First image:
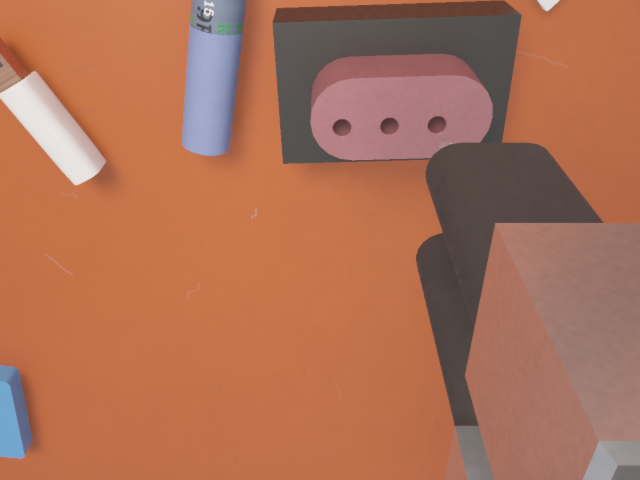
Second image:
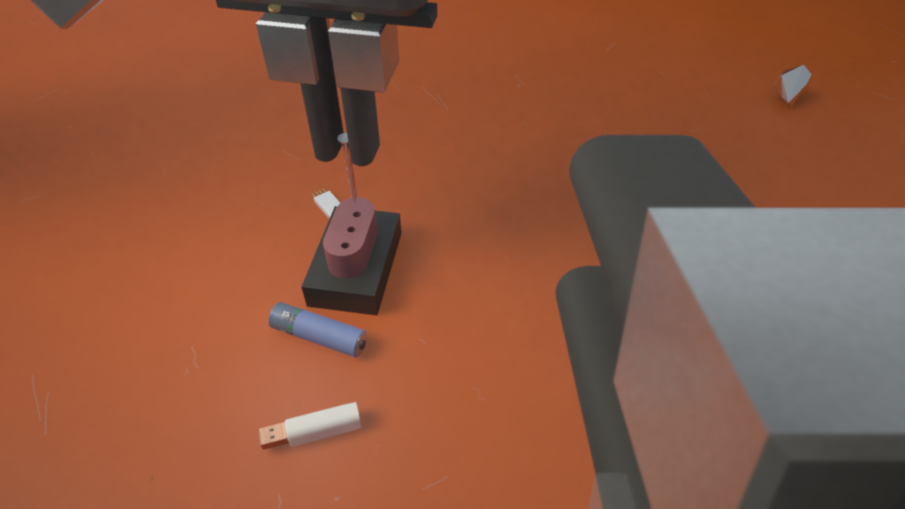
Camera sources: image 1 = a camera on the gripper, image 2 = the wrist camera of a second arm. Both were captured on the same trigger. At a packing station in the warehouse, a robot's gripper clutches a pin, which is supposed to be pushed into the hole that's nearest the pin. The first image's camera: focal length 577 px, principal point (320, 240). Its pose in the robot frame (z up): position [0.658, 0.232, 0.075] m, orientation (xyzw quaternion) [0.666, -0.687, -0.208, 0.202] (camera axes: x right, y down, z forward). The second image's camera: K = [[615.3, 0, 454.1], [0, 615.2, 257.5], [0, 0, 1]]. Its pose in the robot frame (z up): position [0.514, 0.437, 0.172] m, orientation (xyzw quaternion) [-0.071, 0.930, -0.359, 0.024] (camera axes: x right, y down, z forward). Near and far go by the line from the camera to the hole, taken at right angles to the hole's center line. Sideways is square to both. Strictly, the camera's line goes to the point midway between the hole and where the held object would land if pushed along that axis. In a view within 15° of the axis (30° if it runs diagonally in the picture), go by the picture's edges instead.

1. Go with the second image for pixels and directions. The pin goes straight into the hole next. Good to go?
Yes. It's lined up and straight, so guide it straight in.
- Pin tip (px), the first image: (442, 139)
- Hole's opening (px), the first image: (437, 125)
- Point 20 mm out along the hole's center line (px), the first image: (452, 161)
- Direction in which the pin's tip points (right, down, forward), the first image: [0.00, -0.56, 0.83]
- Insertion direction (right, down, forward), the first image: [0.00, -0.55, 0.83]
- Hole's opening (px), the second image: (357, 214)
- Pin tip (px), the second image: (355, 203)
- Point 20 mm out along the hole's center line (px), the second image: (352, 186)
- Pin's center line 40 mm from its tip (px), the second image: (345, 141)
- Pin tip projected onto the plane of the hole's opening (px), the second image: (356, 214)
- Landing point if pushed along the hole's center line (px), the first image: (436, 125)
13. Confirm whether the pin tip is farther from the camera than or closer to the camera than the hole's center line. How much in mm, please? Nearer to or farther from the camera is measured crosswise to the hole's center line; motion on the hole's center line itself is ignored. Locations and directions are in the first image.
0 mm
